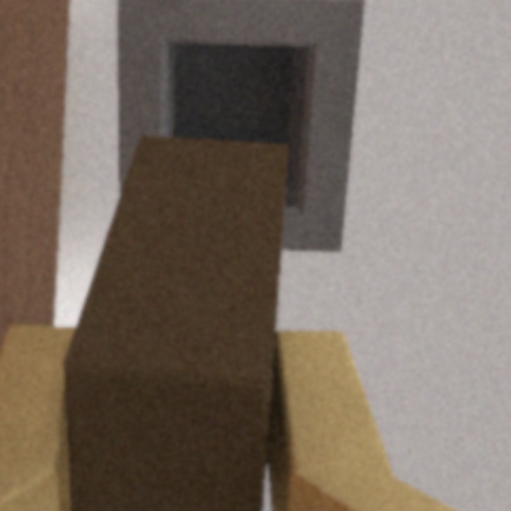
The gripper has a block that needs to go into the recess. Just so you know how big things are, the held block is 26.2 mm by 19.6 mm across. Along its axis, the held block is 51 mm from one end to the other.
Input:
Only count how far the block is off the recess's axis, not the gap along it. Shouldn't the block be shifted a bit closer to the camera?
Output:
Yes
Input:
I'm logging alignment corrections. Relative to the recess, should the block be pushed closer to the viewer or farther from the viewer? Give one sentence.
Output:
It should be pushed closer to the viewer.
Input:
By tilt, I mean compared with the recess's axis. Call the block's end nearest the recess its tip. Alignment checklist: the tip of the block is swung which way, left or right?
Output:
right
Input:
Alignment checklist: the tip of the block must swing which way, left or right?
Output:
left
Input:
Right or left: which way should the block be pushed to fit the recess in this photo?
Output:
It should be pushed to the right.
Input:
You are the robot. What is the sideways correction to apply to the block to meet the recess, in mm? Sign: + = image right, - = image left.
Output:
+3.3 mm
